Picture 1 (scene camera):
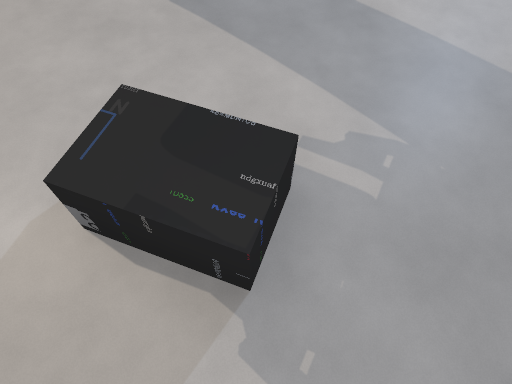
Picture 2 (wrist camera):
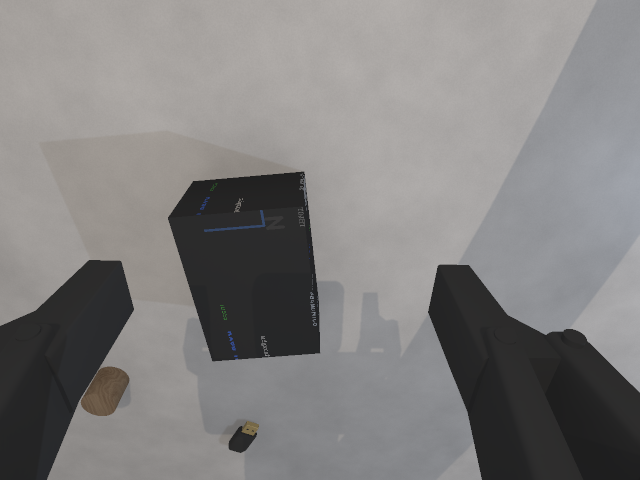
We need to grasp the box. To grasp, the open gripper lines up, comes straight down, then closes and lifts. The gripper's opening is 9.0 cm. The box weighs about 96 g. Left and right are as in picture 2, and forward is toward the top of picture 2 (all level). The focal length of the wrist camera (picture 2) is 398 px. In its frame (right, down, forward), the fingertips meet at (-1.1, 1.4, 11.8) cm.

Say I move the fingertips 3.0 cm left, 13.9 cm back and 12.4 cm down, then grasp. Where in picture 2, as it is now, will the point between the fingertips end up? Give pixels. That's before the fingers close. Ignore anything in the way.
(261, 338)

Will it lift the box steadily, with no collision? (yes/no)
no
